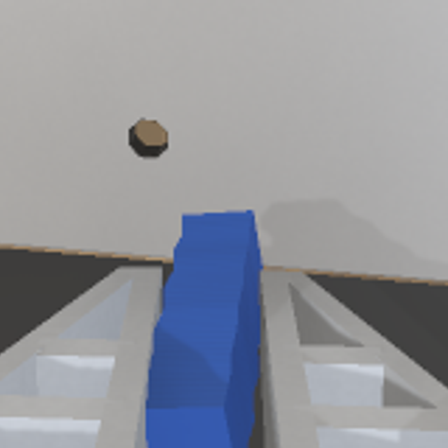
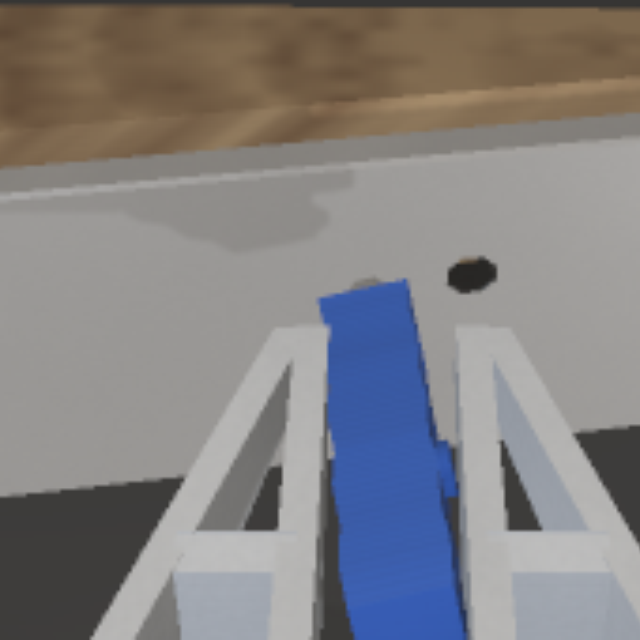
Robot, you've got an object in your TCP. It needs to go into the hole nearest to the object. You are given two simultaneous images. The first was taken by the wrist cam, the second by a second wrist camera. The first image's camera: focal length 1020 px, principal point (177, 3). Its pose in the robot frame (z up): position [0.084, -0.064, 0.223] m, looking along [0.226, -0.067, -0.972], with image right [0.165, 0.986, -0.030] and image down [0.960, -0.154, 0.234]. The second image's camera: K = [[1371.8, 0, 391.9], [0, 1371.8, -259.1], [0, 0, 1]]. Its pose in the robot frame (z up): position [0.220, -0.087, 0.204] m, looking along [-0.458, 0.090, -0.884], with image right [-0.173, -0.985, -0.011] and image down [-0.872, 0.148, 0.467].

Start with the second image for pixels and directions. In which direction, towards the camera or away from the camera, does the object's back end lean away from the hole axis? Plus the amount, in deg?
towards, 8°
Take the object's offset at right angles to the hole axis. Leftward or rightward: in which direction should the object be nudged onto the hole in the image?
Rightward
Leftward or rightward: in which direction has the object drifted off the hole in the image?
Leftward
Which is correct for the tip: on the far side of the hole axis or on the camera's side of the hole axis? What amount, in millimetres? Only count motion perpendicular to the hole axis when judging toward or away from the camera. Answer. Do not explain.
camera's side, 8 mm
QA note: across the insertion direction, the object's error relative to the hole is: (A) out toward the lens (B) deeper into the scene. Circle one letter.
A
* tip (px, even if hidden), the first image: (230, 228)
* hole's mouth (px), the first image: (148, 138)
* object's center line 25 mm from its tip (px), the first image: (199, 406)
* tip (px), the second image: (368, 295)
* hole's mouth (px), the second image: (471, 275)
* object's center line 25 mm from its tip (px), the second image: (403, 574)
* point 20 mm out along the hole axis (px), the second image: (517, 489)
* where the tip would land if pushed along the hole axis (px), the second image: (360, 232)
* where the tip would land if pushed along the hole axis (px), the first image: (236, 201)
